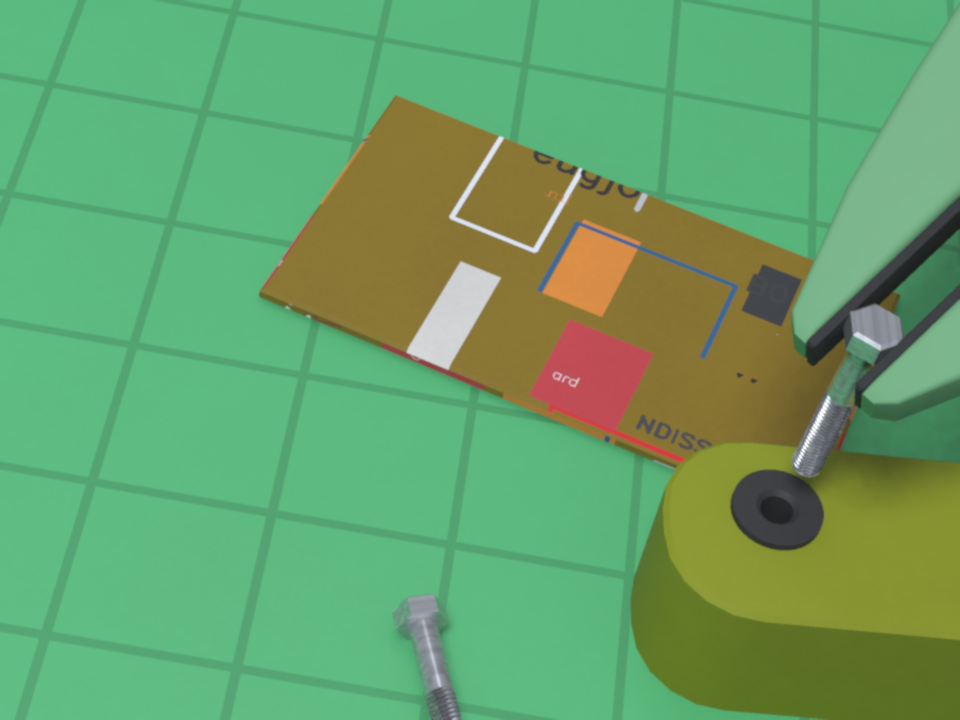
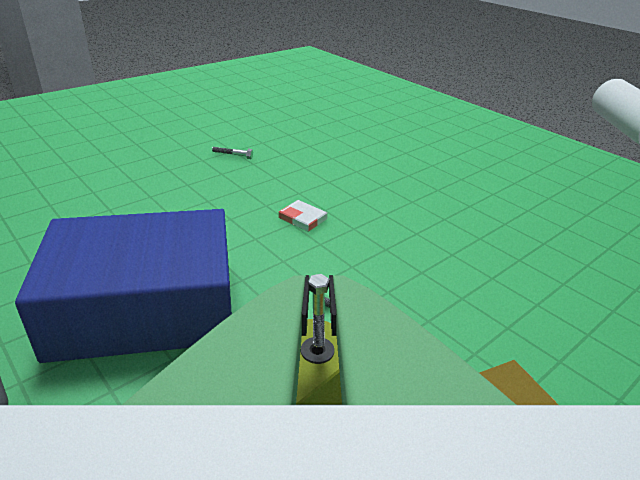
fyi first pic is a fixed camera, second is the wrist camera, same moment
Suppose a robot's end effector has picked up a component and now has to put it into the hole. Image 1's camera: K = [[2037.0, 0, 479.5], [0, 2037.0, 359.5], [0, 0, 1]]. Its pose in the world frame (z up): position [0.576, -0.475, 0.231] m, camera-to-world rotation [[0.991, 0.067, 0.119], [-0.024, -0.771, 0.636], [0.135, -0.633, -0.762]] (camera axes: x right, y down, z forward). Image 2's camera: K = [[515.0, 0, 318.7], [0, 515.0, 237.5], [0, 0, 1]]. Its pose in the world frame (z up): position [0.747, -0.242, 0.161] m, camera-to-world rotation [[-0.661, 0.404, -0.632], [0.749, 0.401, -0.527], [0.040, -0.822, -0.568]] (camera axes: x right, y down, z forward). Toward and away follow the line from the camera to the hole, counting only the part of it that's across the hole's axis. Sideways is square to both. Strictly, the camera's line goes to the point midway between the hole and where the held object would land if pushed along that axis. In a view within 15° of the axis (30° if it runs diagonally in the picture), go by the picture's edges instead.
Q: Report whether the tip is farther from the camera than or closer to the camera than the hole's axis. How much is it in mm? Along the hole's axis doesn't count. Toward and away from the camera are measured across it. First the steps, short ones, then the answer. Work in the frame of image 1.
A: Image 1: tip at [805, 465], hole at [778, 507]
Image 2: tip at [318, 343], hole at [317, 348]
Let g be the gap along the axis, d the offset away from image 1's camera, and s the offset to the right in image 1
s ≈ 1.1 mm
In image 1 it looks 6.2 mm out along the axis: 0.63 g + 0.78 d = 6.2
In image 2 it looks 2.0 mm out along the axis: 0.68 g - 0.66 d - 0.31 s = 2.0
Solving: g = 6.3 mm, d = 2.9 mm
Answer: Farther, 2.9 mm
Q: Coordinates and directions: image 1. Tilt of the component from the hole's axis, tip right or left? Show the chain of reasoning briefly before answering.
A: Tip at [805, 465]
20 mm back along its center line: [855, 369]
If it were straight, that would be at [848, 366]
The difference has a component of 7.5 px right
At about 8.46 px/mm, that's 7.5 / 8.46 = 0.9 mm
Its tail end leans asin(0.9 / 20) = 3° that way, so its tip points left
Answer: Left
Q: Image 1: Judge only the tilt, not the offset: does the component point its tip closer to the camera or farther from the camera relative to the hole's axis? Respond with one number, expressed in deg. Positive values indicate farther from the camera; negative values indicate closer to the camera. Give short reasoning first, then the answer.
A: Tip at [805, 465]
20 mm back along its center line: [855, 369]
If it were straight, that would be at [848, 366]
The difference has a component of 0.1 px farther from the camera
At about 6.09 px/mm, that's 0.1 / 6.09 = 0.0 mm
Its tail end leans asin(0.0 / 20) = 0° that way
Answer: 0
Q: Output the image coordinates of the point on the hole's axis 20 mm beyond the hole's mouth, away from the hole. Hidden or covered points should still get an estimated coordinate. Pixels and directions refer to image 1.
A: [818, 411]
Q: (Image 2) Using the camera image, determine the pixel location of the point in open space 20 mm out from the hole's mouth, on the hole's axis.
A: [319, 307]
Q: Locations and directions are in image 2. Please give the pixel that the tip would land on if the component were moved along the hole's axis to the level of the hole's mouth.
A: [317, 355]
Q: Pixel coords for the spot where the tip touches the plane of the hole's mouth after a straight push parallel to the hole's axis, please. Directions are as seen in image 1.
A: [793, 494]
